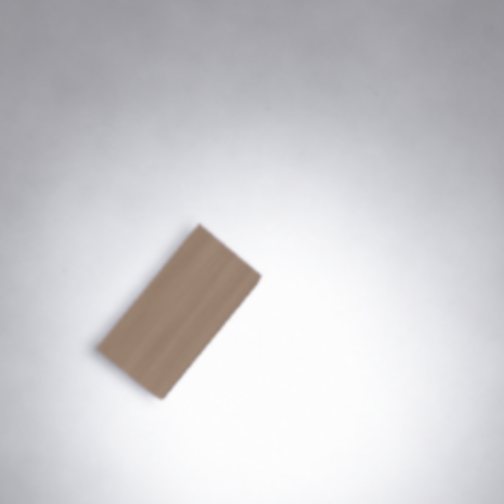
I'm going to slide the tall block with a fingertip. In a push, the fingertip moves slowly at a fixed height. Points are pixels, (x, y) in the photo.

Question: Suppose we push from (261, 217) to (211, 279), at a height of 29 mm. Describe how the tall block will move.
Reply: It slides along with almost no turn.
